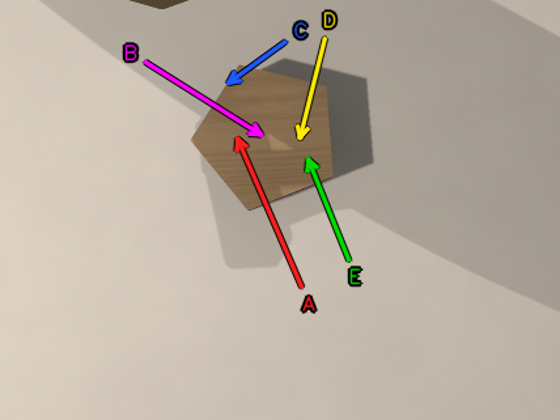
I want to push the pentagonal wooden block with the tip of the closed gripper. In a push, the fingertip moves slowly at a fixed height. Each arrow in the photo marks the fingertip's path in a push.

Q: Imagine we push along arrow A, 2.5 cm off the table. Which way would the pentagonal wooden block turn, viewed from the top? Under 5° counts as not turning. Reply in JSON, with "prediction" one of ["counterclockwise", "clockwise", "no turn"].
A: {"prediction": "clockwise"}
